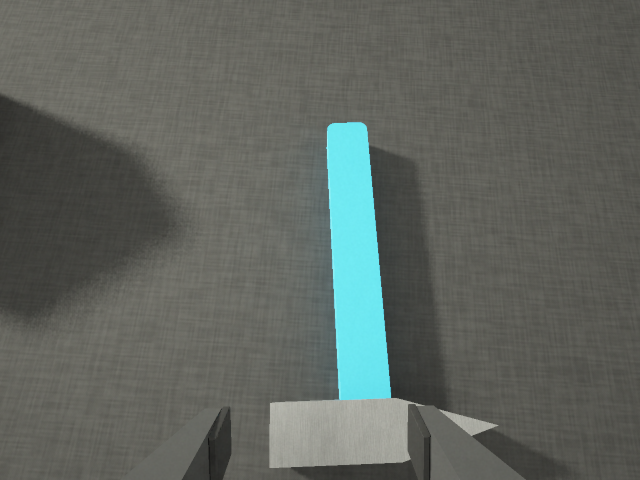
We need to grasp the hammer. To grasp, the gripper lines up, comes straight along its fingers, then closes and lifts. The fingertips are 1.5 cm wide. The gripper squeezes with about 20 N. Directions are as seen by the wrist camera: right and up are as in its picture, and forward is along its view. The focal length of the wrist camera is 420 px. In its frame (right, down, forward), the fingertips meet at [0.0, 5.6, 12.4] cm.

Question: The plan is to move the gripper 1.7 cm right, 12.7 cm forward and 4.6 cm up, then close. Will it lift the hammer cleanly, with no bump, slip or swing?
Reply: No.
